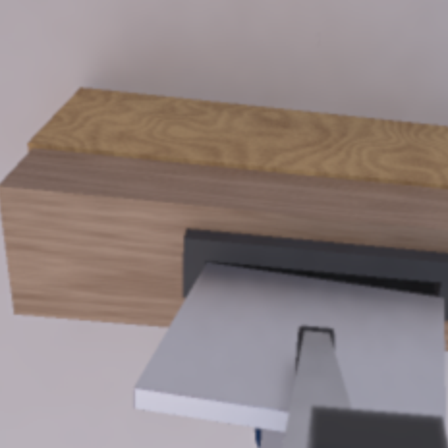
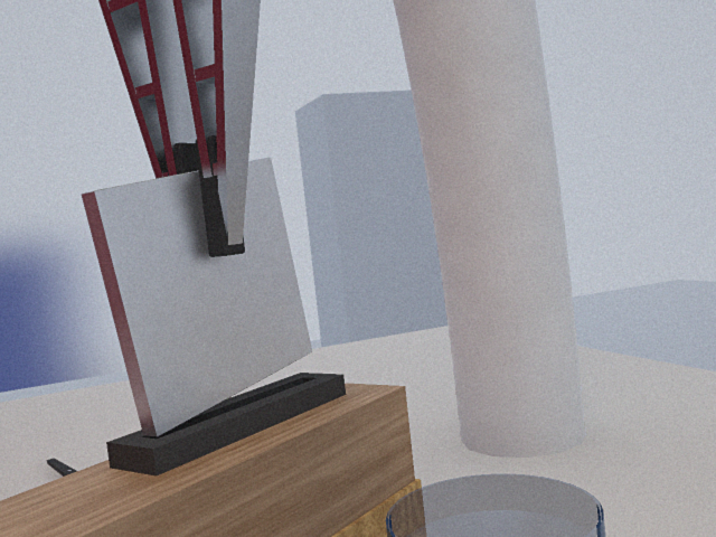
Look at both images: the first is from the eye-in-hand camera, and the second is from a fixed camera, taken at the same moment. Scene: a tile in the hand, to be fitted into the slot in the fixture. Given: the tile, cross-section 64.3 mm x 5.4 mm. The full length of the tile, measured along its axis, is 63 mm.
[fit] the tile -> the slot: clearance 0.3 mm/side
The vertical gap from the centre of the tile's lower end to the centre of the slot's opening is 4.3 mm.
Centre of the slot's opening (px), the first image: (323, 281)
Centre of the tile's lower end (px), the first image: (324, 288)
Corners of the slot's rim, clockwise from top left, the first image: (205, 260), (441, 282), (437, 301), (204, 280)
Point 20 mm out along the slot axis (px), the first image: (324, 317)
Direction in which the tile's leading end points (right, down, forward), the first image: [0.11, -0.53, 0.84]
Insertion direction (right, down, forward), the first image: [-0.02, -0.56, 0.83]
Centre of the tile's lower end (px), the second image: (237, 389)
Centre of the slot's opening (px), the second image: (239, 404)
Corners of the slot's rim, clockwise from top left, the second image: (140, 437), (303, 377), (317, 377), (156, 439)
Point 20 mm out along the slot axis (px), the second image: (230, 335)
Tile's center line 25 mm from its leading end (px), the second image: (217, 305)
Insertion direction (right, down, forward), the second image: [0.11, 0.99, 0.07]
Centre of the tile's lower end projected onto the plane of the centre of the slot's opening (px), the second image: (239, 404)
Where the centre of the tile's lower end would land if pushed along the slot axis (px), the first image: (323, 281)
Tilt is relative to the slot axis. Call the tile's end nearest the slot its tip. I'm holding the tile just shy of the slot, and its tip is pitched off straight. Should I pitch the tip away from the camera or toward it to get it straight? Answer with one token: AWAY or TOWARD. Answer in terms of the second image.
TOWARD
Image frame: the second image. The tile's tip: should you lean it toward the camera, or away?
toward
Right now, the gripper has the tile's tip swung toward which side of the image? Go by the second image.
Right
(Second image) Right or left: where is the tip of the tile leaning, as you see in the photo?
right
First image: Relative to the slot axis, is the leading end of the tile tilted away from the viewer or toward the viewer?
Away
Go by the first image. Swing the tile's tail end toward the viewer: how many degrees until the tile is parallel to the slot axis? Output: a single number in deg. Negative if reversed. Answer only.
-2
